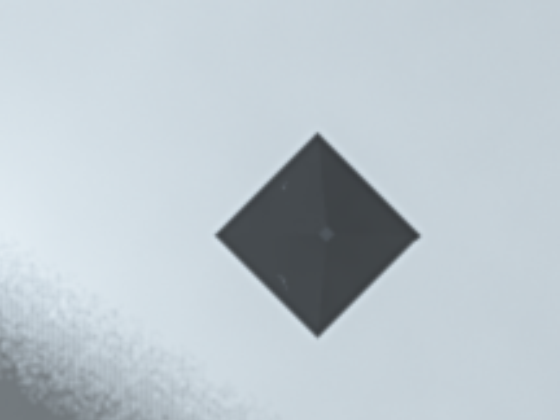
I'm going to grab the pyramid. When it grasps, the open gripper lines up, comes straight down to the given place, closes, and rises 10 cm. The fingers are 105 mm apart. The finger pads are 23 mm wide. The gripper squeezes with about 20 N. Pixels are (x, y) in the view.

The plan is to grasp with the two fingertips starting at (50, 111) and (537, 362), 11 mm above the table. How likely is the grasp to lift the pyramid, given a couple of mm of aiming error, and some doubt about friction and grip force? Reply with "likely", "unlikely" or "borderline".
borderline
